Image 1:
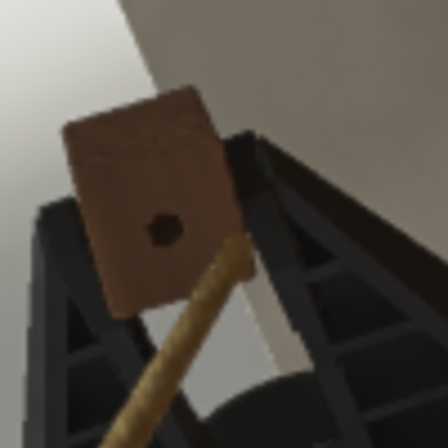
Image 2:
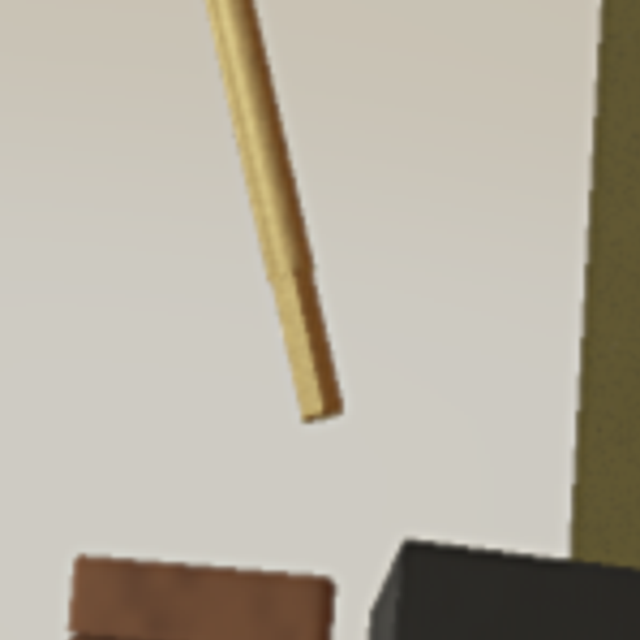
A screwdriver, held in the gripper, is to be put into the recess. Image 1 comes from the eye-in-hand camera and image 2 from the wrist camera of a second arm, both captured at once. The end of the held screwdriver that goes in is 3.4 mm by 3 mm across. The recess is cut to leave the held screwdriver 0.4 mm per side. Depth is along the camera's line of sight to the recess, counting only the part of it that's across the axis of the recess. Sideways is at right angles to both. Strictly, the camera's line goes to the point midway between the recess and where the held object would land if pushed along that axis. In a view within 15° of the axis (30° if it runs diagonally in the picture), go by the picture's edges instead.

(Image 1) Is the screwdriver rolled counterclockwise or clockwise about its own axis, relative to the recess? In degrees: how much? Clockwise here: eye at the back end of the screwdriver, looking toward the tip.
Hard to tell from this view: probably between 27.0 deg clockwise and 10.0 deg counterclockwise. I'd look again from closer, or from another side.
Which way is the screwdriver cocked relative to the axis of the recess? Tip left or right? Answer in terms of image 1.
Right
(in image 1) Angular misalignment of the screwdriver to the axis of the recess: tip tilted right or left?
Right
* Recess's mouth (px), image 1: [166, 229]
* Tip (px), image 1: [239, 246]
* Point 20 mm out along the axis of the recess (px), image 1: [185, 286]
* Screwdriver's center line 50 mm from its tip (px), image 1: [136, 423]
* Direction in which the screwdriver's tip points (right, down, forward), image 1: [0.35, -0.37, 0.86]
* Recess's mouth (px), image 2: [211, 566]
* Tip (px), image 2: [323, 418]
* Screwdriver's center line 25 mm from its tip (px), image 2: [245, 68]
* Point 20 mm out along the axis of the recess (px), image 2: [235, 274]
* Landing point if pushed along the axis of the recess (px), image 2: [311, 575]
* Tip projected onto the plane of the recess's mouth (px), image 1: [227, 217]
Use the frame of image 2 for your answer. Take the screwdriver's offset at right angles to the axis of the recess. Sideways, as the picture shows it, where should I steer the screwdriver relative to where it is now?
Further left
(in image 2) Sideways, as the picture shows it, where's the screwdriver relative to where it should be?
Too far right
